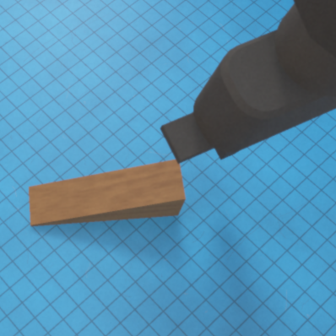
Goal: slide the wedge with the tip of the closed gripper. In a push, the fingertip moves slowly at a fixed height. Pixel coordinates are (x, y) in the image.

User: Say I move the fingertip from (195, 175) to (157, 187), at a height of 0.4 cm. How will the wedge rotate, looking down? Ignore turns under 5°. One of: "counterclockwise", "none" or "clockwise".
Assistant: none
